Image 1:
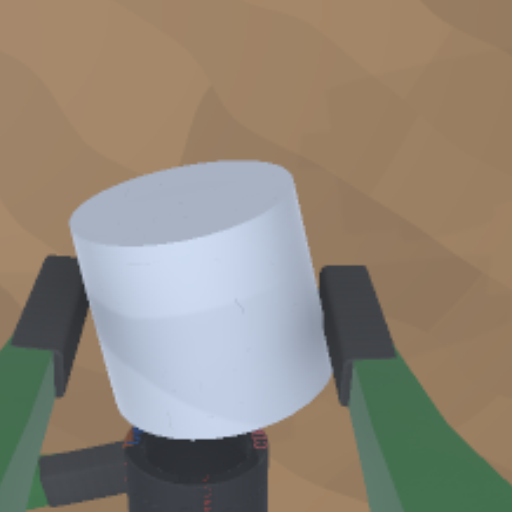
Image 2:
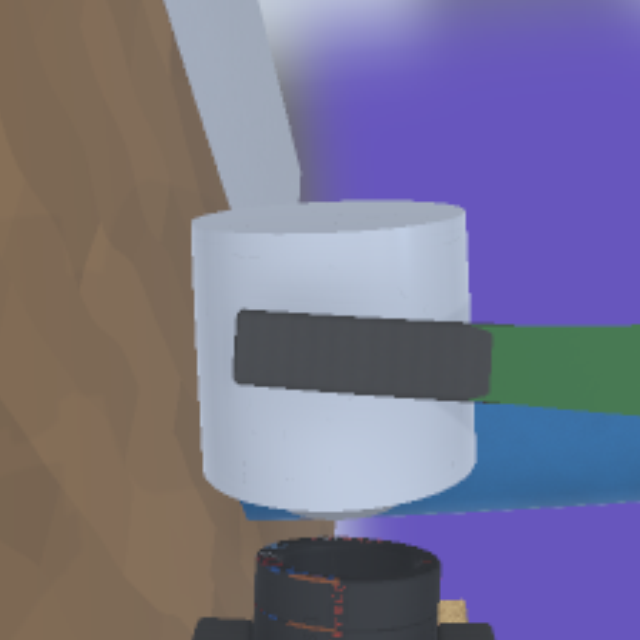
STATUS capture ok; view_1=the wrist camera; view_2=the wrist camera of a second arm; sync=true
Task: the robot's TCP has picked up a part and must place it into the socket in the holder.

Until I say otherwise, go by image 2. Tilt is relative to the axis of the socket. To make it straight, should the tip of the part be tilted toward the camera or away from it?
The tip should be tilted 10.2° toward the camera.

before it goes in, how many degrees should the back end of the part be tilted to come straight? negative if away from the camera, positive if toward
-10.2°

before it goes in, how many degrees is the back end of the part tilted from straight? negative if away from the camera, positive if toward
+10.2°

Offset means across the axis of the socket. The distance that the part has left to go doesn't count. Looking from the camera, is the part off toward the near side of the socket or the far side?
Far side

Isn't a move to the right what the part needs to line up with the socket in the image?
Yes

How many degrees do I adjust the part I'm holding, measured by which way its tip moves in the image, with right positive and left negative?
-4.9°

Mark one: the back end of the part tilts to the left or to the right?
left
